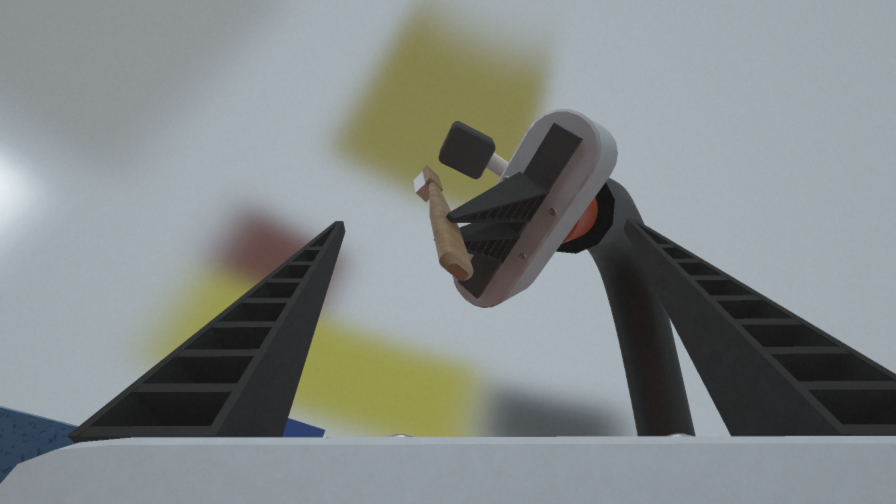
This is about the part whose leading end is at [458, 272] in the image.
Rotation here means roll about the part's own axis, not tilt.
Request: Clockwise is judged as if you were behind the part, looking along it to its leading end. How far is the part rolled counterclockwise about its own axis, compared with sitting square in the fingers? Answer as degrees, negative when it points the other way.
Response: 20
